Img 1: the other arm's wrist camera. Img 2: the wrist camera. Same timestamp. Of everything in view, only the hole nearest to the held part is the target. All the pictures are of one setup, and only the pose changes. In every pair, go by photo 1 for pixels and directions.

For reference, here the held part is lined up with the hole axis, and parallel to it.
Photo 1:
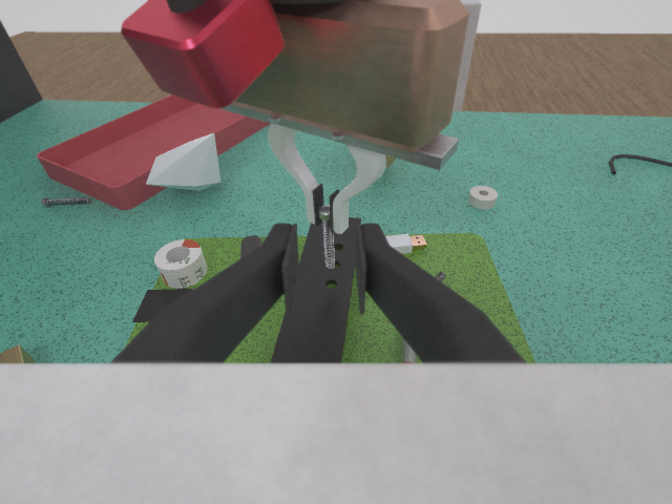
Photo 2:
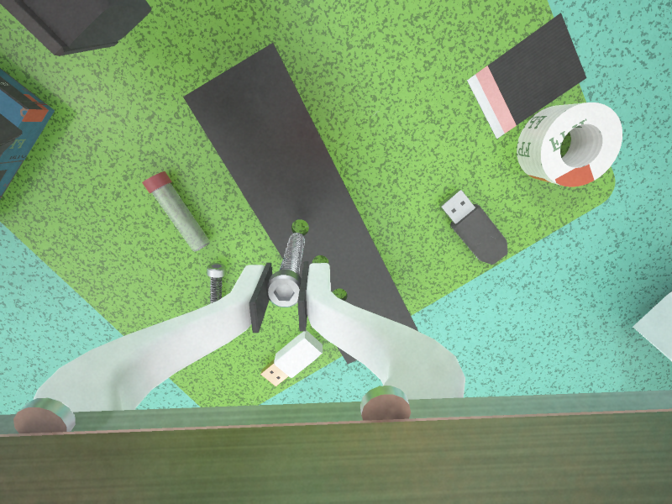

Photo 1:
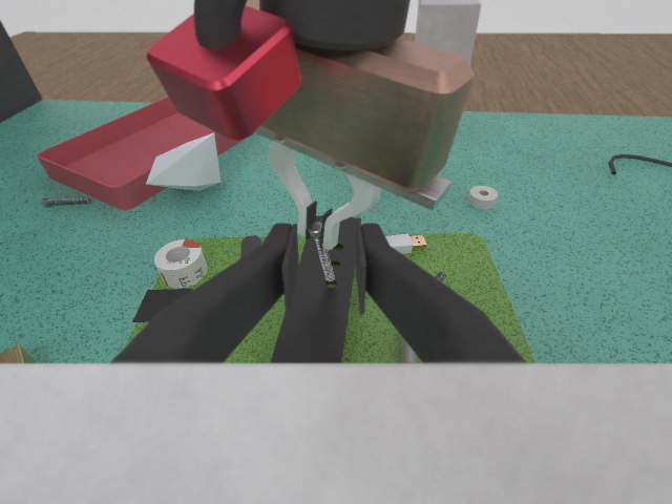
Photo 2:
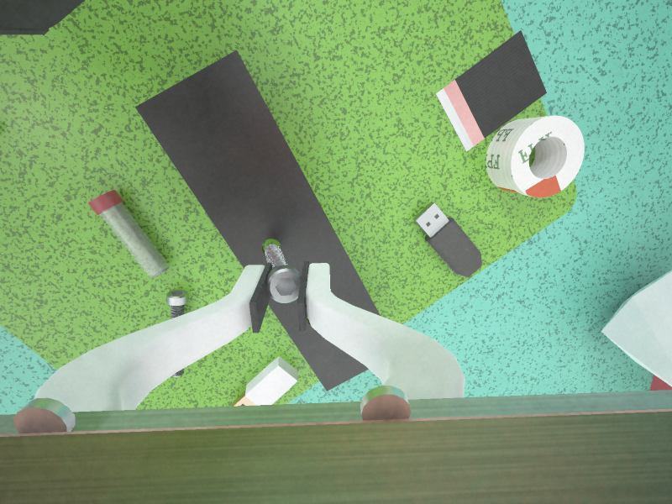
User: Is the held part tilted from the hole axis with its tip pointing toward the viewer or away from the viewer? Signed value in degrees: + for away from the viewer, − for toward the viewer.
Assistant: 0.0
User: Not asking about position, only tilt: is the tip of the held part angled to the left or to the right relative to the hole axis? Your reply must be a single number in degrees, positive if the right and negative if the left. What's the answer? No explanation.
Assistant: +8.3
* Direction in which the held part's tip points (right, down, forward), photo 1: [0.18, 0.72, 0.67]

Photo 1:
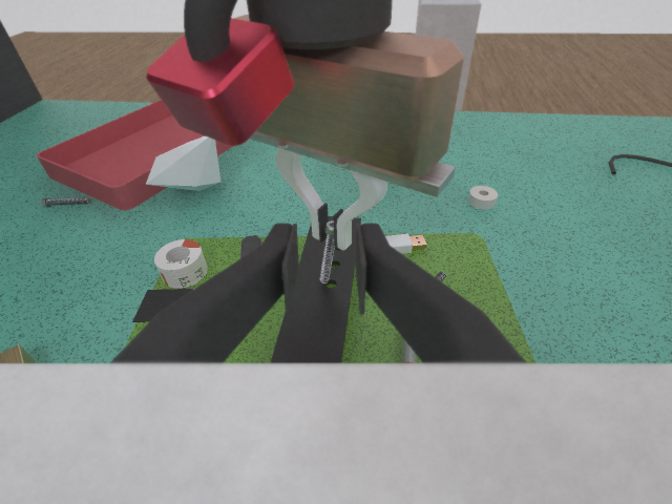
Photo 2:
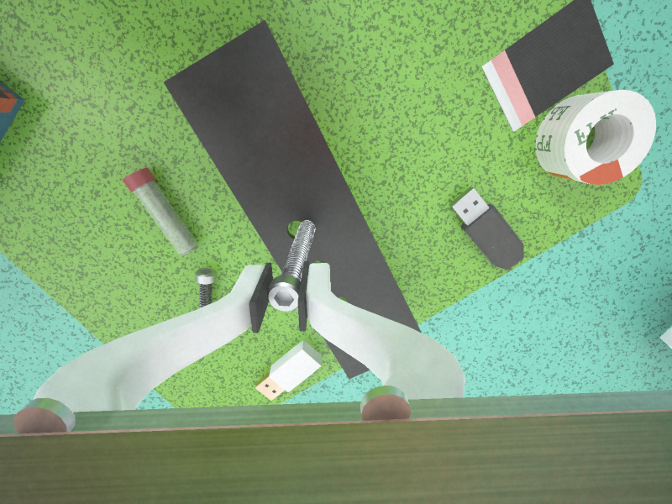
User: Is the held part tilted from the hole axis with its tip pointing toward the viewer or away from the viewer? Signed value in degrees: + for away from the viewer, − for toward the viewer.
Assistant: -3.8
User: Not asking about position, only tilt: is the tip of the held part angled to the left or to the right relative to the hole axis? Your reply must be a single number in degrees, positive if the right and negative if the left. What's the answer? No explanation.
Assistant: -10.1
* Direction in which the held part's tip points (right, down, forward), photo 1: [-0.14, 0.78, 0.61]
